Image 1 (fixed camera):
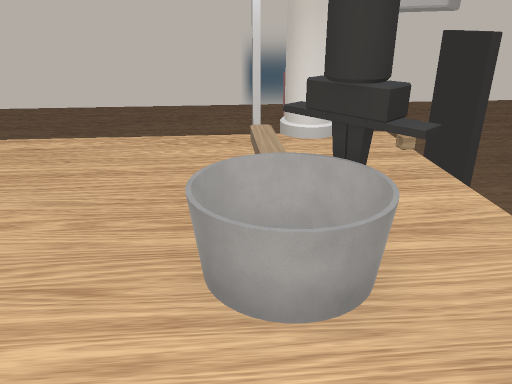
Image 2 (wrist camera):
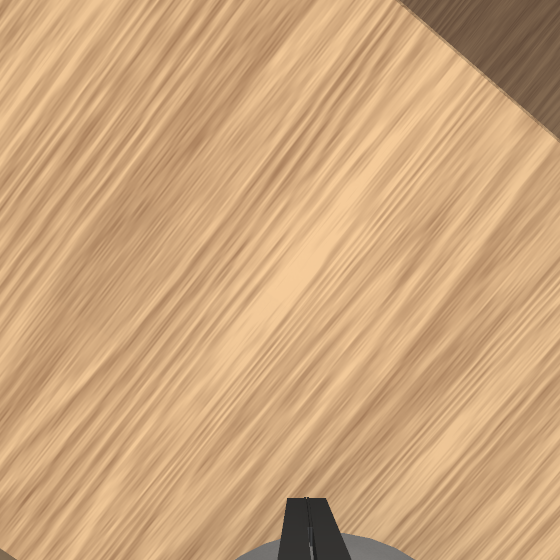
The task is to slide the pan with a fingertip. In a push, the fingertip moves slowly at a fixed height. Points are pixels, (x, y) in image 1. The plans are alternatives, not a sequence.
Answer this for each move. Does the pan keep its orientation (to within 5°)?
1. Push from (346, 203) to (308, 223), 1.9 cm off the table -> Yes.
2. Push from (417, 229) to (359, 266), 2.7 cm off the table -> No.
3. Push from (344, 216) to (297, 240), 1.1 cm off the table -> Yes.
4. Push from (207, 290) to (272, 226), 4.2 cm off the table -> Yes.
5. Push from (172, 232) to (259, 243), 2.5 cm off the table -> No.
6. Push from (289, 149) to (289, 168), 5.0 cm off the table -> Yes.
